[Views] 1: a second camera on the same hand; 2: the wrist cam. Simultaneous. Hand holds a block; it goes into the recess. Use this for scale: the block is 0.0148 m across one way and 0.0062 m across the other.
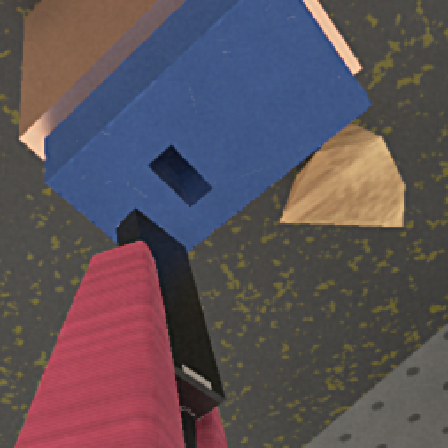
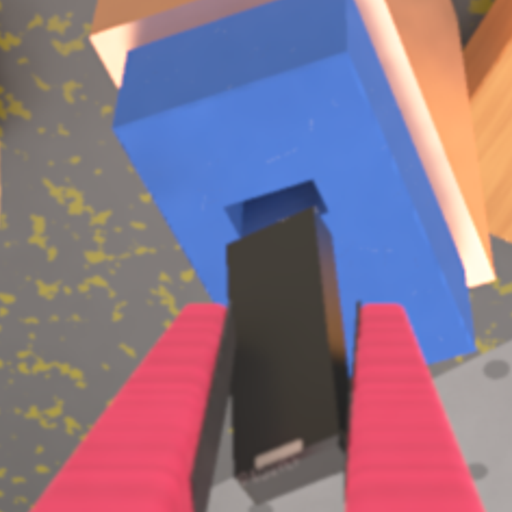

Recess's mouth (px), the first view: (181, 177)
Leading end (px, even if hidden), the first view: (150, 235)
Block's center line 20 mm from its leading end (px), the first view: (160, 287)
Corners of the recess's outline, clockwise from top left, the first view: (147, 165), (171, 144), (213, 188), (190, 207)
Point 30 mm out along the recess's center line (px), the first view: (205, 247)
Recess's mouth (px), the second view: (276, 209)
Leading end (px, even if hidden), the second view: (278, 236)
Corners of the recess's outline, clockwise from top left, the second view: (222, 207), (313, 178), (329, 212), (240, 239)
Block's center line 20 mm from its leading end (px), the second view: (285, 322)
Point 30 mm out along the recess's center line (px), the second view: (272, 330)
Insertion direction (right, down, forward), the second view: [-0.06, -0.67, 0.74]
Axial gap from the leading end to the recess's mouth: 20.2 mm
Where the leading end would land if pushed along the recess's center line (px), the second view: (281, 159)
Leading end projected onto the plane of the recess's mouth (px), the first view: (139, 189)

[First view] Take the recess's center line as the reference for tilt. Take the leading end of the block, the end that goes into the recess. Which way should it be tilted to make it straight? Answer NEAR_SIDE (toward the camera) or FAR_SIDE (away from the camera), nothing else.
NEAR_SIDE

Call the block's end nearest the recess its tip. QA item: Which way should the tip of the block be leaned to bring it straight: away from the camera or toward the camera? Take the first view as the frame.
The tip should be leaned 4° toward the camera.

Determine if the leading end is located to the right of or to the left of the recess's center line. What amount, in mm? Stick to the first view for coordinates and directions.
Left, 10.2 mm

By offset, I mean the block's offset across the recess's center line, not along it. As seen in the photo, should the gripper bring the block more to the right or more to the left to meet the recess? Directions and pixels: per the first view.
It should bring it more to the right.

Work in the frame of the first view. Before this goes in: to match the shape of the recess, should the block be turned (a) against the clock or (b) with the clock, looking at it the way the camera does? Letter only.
b

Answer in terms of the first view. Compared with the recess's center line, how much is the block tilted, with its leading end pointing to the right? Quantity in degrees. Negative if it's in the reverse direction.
1

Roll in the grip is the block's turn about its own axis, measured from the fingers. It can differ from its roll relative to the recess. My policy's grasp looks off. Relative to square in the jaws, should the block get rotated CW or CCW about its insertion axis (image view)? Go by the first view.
CW

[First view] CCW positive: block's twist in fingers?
+24°
